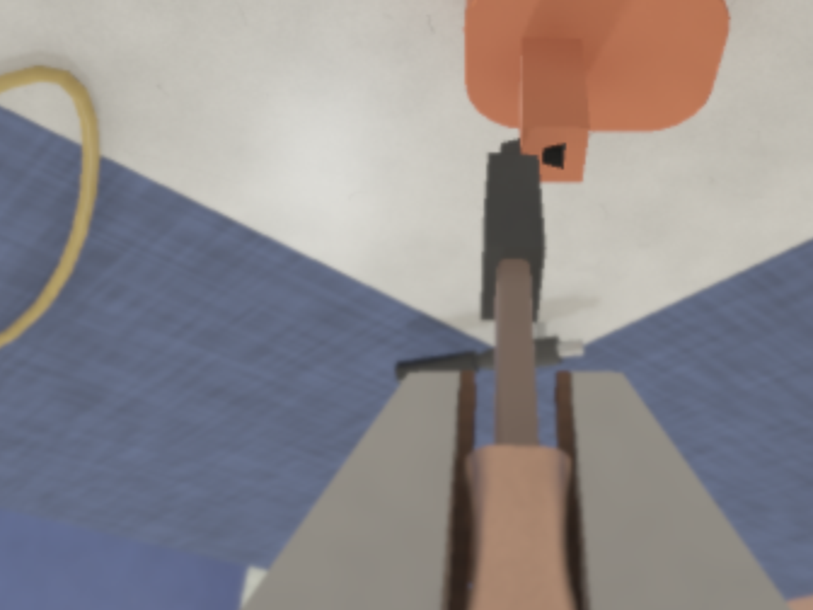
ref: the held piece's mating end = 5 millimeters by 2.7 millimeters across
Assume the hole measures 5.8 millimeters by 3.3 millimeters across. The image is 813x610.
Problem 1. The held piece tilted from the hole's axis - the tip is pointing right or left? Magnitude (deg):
left, 1.4°

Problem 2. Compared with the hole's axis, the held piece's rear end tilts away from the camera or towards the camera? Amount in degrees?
towards, 16.5°

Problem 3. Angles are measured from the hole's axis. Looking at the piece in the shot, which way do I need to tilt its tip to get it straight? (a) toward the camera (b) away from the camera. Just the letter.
a

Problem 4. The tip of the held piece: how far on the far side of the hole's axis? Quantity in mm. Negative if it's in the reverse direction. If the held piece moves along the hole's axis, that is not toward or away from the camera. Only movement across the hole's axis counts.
-2

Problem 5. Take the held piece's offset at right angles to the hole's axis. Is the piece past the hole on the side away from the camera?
No

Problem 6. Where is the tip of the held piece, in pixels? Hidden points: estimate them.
(509, 152)

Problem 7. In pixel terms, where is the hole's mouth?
(553, 155)

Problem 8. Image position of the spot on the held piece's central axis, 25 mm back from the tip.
(511, 266)

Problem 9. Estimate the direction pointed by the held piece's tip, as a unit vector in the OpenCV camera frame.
[-0.02, -0.50, 0.87]

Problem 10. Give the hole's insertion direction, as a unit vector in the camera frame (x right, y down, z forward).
[0.00, -0.72, 0.69]

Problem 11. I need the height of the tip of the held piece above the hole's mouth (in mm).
1 mm

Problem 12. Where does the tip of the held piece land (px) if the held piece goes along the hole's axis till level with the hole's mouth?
(509, 145)
